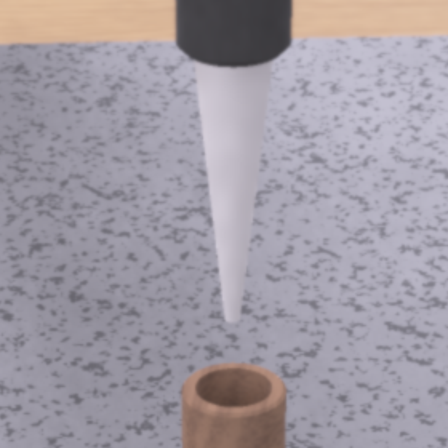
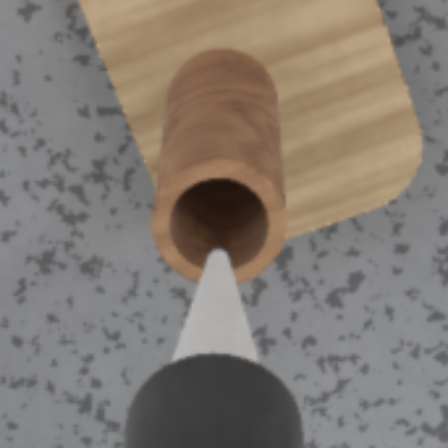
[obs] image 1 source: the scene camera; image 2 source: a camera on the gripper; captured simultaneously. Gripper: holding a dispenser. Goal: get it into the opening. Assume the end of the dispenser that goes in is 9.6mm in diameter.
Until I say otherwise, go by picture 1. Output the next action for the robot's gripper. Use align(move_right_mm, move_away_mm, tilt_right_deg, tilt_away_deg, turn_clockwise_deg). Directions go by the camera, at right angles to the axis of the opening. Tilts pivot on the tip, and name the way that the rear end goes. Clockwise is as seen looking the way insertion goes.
align(0.2, -0.1, 0, 0, 0)
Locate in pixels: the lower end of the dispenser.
(232, 319)
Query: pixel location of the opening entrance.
(233, 387)
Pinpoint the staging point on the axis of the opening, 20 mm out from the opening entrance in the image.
(234, 249)
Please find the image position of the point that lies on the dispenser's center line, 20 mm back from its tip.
(233, 174)
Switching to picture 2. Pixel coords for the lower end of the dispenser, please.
(218, 259)
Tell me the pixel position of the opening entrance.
(219, 225)
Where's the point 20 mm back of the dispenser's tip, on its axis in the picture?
(216, 344)
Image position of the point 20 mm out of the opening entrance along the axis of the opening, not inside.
(217, 301)
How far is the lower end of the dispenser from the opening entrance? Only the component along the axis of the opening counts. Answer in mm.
10.0 mm
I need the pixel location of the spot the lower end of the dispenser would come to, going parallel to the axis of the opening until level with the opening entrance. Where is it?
(219, 223)
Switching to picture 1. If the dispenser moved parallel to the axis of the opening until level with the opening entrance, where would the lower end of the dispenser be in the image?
(232, 387)
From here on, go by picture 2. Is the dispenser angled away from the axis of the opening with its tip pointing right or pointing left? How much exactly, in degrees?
0.0°
